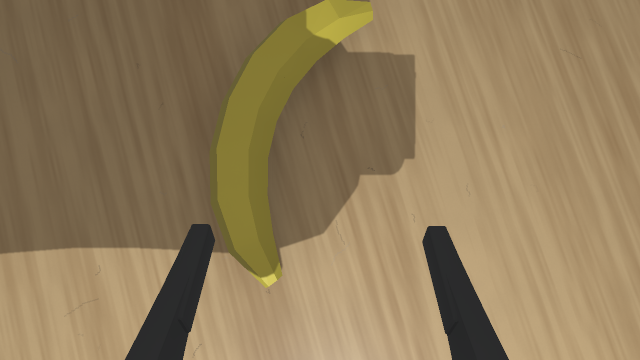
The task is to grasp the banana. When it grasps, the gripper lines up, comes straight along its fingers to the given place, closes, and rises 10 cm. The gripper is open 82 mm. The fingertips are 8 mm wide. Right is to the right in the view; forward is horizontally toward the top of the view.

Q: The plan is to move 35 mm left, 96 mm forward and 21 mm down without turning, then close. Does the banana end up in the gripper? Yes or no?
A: No
